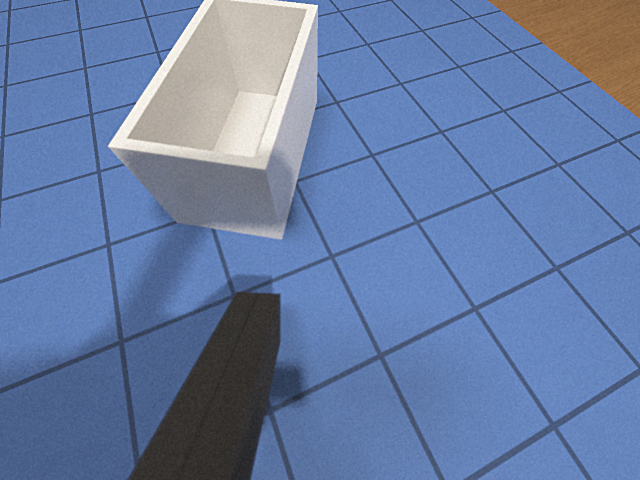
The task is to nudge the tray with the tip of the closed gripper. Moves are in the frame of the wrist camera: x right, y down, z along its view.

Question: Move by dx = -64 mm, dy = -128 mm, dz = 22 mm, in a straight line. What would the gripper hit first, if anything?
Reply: The tray
